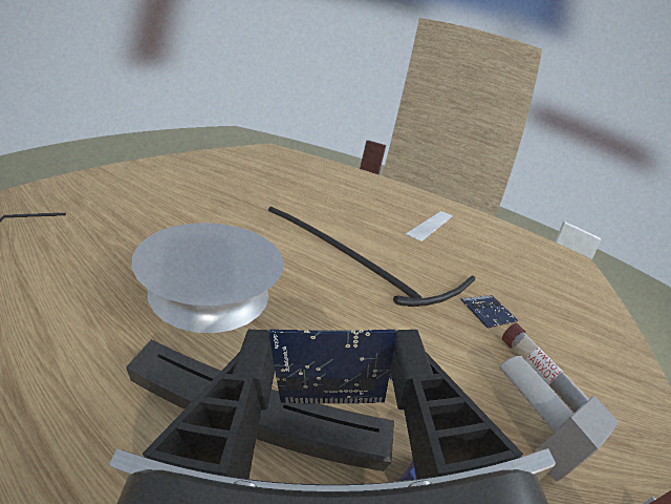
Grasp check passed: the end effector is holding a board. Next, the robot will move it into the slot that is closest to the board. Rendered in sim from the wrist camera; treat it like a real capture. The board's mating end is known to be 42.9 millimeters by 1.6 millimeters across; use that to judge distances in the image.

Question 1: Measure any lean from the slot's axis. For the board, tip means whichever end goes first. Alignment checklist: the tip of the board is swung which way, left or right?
right
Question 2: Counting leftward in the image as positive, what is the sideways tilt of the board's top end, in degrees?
12°
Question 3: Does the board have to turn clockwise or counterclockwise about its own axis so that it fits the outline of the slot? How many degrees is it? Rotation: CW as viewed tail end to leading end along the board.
10° clockwise
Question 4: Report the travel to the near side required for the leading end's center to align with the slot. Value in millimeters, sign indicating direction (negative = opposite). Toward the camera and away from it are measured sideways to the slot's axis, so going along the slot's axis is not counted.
1.6
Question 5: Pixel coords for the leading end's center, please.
(332, 402)
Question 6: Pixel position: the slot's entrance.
(331, 419)
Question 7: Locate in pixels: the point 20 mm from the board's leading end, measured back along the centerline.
(332, 370)
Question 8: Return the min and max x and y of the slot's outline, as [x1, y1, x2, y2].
[282, 404, 379, 432]
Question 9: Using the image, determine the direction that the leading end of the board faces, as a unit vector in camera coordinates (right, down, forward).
[0.00, 0.93, 0.38]
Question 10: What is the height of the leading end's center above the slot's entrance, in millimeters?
10.6
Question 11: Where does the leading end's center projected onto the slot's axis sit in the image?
(336, 407)
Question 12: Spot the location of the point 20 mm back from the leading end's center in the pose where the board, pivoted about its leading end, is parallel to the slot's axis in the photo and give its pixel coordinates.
(343, 373)
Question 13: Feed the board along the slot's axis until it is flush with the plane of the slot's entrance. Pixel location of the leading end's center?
(327, 415)
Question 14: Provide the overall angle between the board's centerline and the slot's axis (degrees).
12
